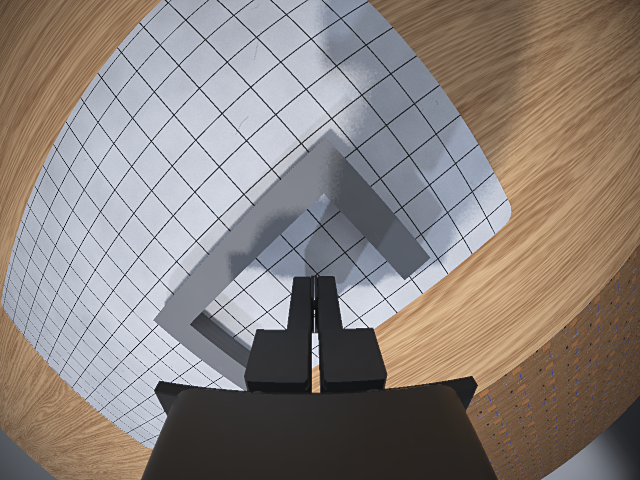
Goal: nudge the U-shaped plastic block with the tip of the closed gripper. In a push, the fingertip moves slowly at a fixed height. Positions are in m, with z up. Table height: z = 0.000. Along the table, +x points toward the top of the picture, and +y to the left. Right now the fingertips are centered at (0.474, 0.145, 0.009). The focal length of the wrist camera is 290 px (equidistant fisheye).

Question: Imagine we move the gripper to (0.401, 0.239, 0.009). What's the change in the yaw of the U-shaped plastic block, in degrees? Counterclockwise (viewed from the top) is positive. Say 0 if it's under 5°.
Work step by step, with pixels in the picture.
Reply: The push goes from (314, 292) to (189, 374).
In the picture, it goes mostly left.
The center of mass is at (262, 273).
The push's line passes below the center of mass.
Pushing left, below the center of mass, turns it clockwise.
Answer: -13

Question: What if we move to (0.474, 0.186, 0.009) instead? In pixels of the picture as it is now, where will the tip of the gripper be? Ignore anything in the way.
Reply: (243, 292)
